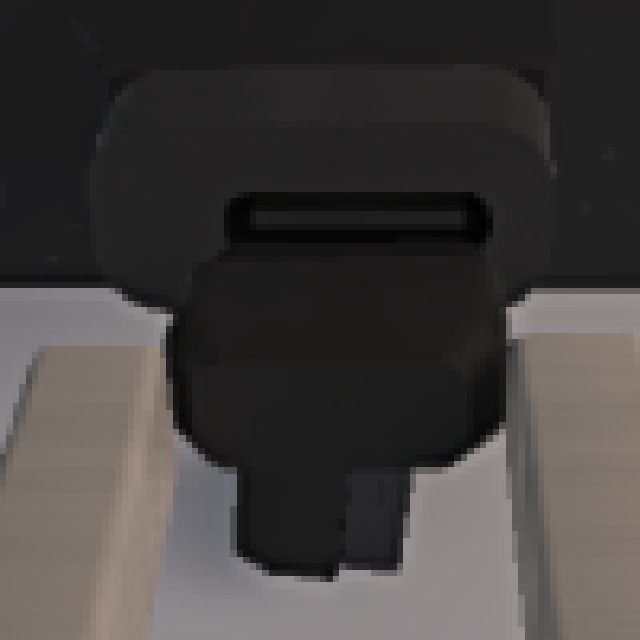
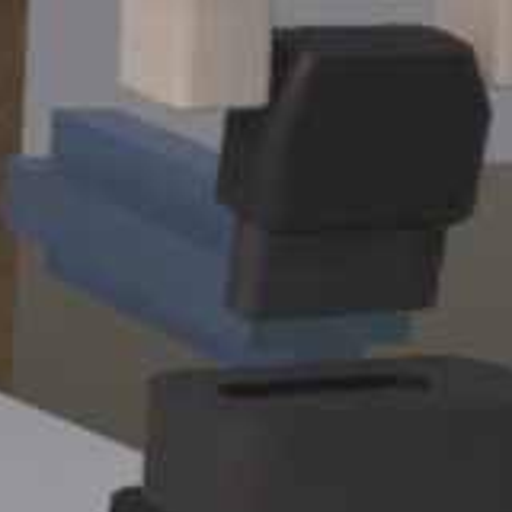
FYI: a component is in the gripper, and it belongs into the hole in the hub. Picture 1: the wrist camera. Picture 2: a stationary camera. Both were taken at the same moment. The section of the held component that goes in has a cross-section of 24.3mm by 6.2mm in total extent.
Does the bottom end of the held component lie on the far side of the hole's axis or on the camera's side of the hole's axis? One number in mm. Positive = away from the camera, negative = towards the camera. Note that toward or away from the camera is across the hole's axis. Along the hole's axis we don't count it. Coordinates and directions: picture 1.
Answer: 0.2
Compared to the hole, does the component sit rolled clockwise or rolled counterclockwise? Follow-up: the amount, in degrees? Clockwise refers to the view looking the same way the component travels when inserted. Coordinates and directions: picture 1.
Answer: 0 deg
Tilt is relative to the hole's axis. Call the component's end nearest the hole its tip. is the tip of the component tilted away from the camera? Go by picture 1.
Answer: yes
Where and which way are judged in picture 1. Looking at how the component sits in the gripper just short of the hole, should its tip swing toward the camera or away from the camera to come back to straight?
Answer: Its tip should swing 9° toward the camera.
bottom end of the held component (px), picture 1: x=349, y=273
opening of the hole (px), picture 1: x=356, y=224
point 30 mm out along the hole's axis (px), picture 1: x=333, y=418
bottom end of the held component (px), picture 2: x=329, y=304
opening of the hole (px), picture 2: x=323, y=386
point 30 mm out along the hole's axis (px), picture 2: x=347, y=87
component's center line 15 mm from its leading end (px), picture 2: x=352, y=161
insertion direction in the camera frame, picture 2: [-0.08, 0.92, 0.38]
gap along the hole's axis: 8.4 mm
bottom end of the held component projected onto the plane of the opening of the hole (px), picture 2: x=323, y=386
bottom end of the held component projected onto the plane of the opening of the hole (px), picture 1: x=355, y=225
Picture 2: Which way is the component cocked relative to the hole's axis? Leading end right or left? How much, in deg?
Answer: 4 deg left
